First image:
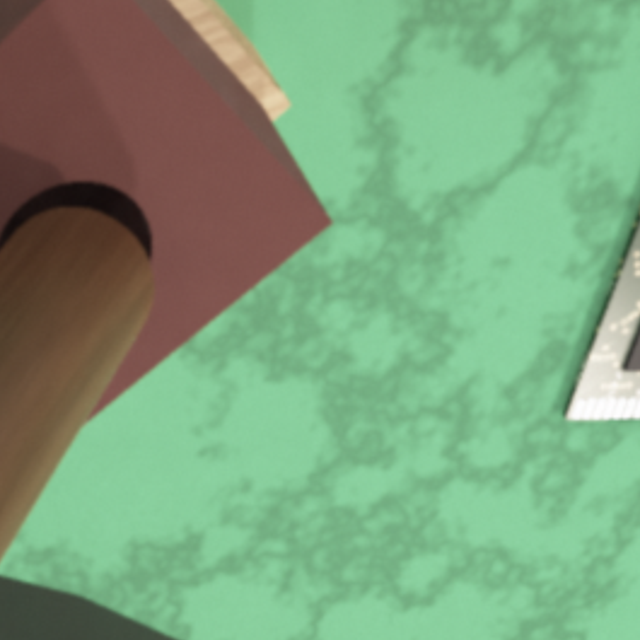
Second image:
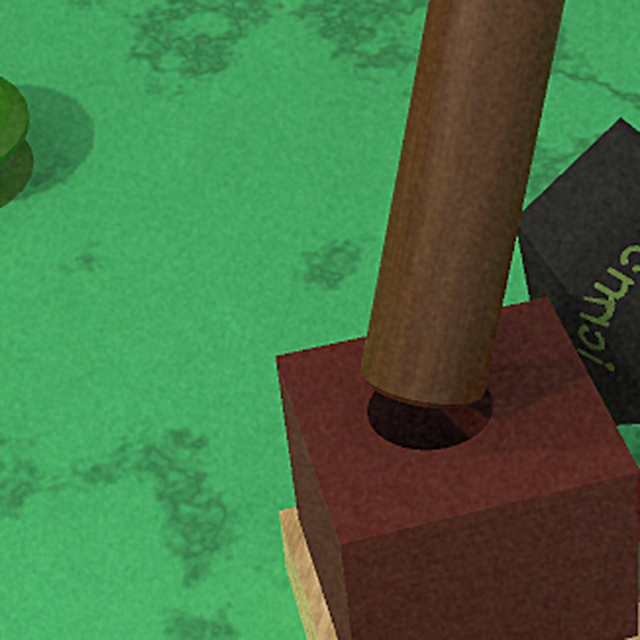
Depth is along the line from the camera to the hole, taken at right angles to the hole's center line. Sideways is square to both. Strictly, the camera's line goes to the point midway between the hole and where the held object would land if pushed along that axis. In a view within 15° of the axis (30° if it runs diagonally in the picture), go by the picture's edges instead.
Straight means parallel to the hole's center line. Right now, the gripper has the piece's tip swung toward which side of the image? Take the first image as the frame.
Right
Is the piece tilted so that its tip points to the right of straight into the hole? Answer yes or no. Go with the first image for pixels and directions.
yes
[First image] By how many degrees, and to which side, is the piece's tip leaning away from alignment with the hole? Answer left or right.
23.3 degrees, right
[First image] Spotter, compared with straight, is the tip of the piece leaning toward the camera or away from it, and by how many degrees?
Away from the camera, 10.5°
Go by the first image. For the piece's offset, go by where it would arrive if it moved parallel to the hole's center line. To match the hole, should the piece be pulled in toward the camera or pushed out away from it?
Pulled in
